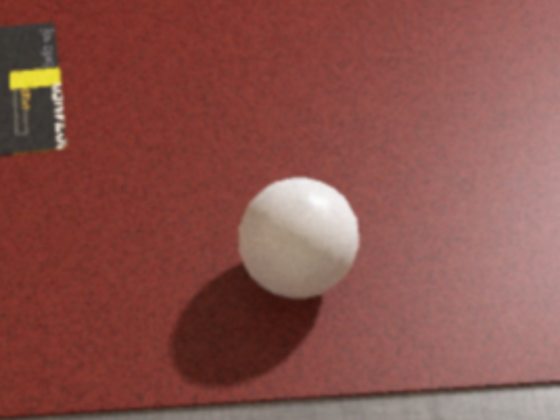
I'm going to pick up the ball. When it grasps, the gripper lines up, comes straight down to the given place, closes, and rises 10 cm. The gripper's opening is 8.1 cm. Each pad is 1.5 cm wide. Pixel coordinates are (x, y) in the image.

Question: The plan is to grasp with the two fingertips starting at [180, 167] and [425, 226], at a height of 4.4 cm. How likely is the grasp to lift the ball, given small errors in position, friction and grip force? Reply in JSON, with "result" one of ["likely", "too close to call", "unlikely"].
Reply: {"result": "unlikely"}
